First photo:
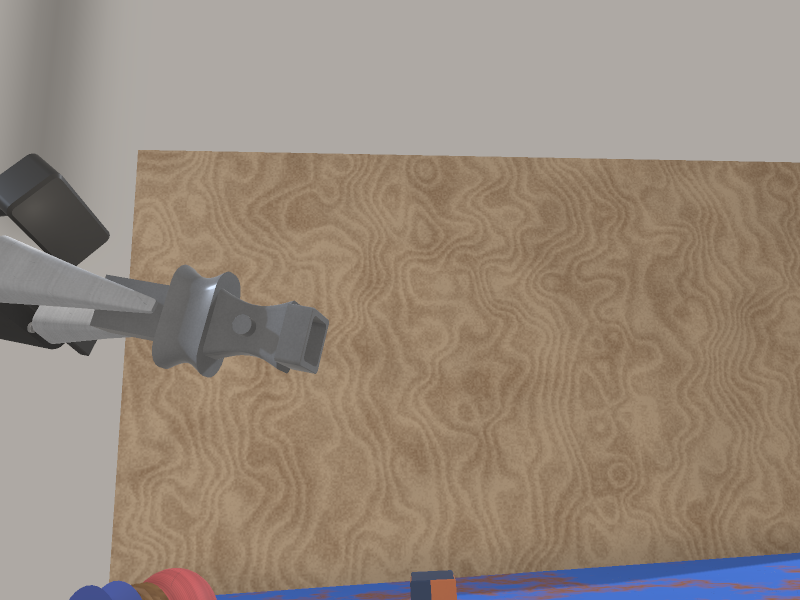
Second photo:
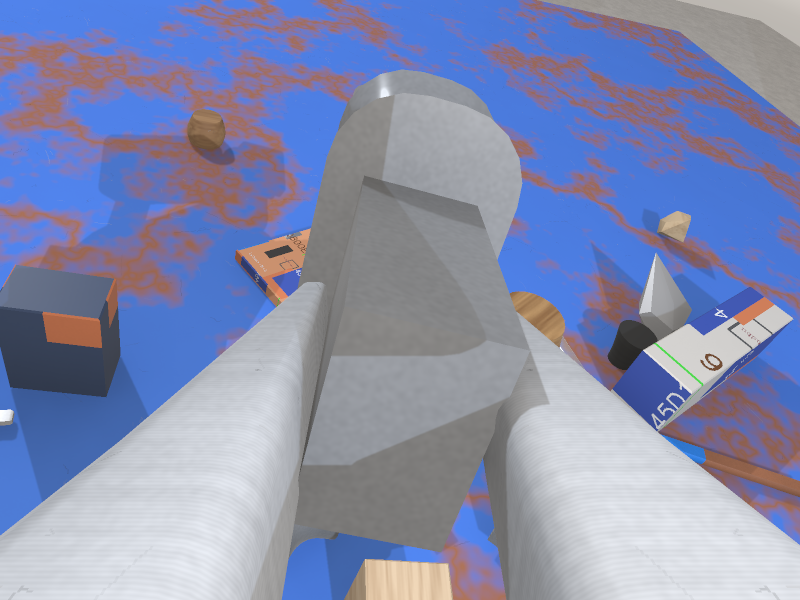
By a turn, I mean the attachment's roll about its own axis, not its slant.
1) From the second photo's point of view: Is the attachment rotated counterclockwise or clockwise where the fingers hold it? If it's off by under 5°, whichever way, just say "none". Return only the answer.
clockwise

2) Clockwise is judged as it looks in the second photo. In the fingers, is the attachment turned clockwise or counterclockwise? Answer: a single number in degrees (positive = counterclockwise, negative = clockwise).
-15

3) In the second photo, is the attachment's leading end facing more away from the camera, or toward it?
away
